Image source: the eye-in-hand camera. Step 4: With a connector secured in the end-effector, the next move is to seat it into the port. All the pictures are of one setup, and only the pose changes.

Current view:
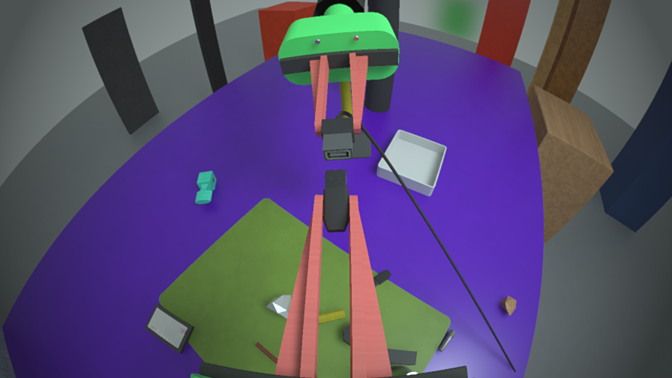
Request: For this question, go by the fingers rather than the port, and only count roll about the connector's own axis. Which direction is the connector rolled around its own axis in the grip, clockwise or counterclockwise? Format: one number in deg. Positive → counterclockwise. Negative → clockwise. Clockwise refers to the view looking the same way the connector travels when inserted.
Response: 6

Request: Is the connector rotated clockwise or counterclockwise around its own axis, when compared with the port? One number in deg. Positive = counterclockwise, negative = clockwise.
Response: -1

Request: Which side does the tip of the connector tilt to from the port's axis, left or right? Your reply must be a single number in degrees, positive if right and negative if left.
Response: -1

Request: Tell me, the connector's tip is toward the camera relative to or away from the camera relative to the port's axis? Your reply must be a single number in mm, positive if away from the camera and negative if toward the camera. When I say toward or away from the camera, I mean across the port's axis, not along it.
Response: 5

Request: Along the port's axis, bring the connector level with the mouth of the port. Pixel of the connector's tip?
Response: (336, 160)

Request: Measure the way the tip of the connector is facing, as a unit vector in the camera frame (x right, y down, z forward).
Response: [0.00, -0.90, 0.43]

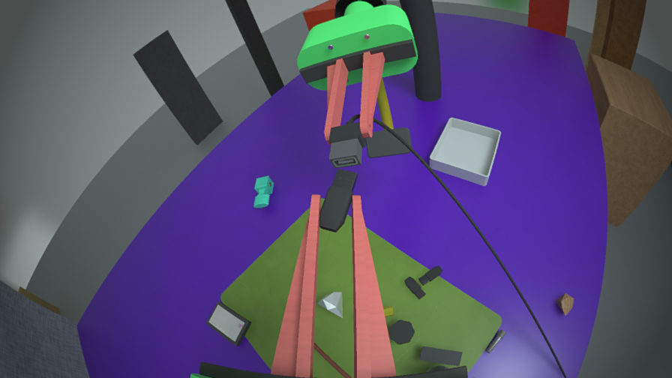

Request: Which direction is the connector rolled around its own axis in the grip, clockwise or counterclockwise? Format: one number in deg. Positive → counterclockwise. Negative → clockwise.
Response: 12

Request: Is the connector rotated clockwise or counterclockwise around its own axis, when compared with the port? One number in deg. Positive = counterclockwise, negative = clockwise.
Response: -12

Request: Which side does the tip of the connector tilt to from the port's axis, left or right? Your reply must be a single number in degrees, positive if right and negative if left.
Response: 12

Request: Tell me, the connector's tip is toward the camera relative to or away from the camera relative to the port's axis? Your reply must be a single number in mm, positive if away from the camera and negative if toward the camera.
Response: 0

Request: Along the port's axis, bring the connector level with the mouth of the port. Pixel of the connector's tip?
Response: (348, 162)

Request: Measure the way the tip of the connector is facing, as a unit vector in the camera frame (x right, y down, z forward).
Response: [0.32, -0.86, 0.40]

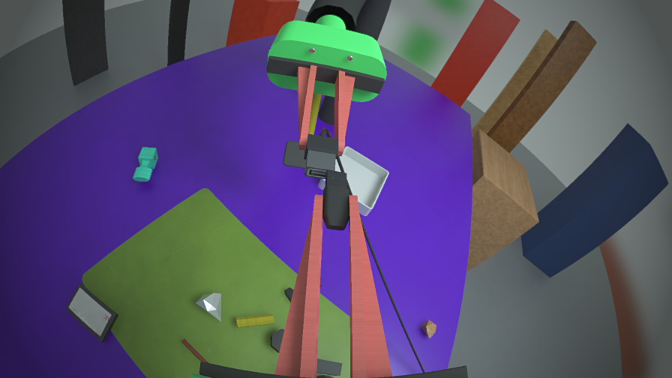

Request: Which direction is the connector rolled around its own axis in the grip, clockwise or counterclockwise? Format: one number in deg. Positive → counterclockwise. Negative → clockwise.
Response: -16

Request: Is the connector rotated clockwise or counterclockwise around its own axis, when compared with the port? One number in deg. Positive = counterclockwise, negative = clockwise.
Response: -3

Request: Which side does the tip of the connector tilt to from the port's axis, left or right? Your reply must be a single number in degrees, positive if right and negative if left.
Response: 0

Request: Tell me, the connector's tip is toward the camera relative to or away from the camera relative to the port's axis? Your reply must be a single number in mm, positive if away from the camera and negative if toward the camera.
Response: -1

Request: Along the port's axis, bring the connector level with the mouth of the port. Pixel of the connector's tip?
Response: (336, 172)

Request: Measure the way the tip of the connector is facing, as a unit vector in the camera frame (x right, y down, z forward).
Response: [0.00, -0.82, 0.57]
